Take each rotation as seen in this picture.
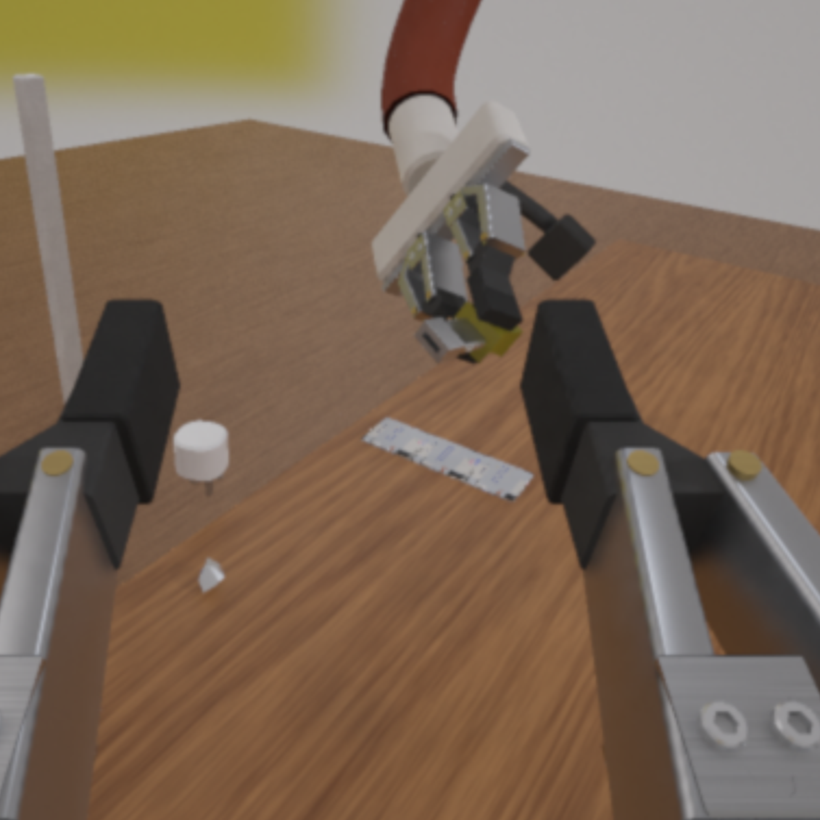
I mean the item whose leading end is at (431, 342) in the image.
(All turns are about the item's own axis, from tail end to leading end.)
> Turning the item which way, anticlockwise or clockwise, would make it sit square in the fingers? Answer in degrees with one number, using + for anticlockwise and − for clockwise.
-7
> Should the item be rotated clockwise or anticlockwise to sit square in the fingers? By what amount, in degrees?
clockwise, 7 deg
